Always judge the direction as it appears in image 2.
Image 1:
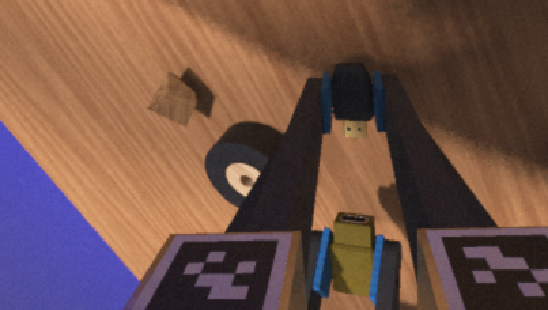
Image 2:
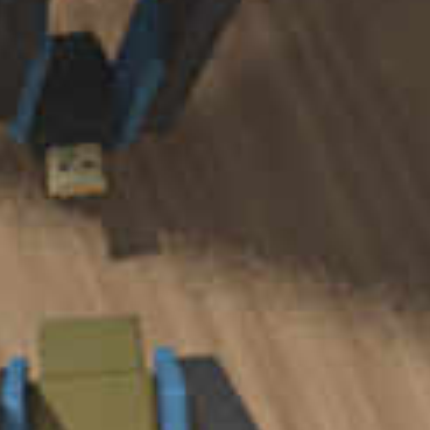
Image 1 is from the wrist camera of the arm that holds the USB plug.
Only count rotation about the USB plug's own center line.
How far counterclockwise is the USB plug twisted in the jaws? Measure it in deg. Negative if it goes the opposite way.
17
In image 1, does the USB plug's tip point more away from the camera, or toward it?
Away
